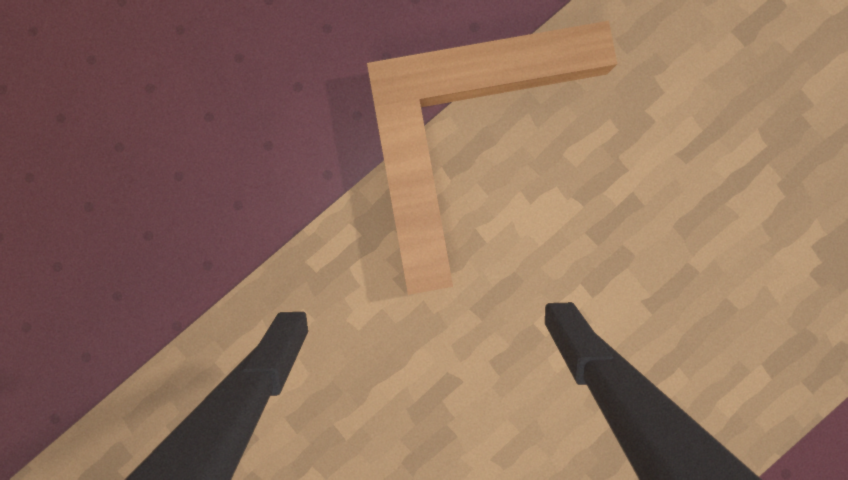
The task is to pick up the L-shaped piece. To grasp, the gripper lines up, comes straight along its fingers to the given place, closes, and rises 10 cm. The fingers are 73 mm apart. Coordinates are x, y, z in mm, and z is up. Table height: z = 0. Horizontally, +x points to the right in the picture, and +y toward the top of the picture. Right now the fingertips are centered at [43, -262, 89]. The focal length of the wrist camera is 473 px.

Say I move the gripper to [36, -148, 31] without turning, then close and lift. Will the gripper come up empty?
Yes.

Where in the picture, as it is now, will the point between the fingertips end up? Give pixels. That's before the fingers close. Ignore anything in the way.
[409, 41]

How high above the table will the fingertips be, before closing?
31 mm

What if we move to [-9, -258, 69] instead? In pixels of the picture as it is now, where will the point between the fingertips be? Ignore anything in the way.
[278, 300]

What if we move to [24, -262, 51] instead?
[376, 305]

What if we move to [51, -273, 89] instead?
[451, 355]

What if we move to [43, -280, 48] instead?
[425, 350]
